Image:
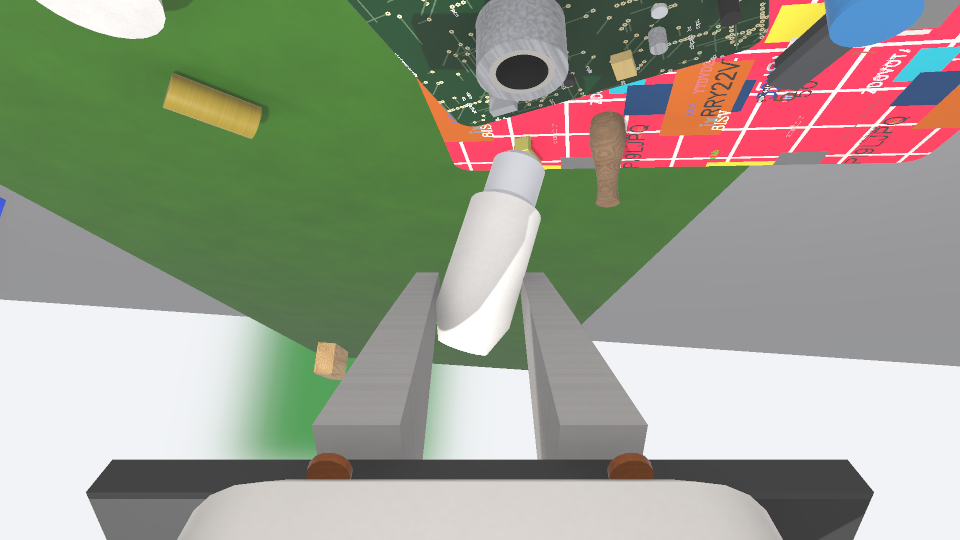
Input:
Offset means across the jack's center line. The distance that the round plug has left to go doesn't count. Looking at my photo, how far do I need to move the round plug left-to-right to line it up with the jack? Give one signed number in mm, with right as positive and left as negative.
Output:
+1 mm
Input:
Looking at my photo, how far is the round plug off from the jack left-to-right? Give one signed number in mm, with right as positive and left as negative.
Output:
-1 mm
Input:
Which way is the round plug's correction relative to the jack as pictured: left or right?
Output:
Right
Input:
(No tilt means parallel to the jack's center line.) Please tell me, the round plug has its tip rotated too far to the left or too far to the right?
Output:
Too far to the right.
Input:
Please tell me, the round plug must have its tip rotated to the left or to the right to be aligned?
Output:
To the left.
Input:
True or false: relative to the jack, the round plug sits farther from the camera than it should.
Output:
True
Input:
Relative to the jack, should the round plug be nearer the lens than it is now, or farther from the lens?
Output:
Nearer
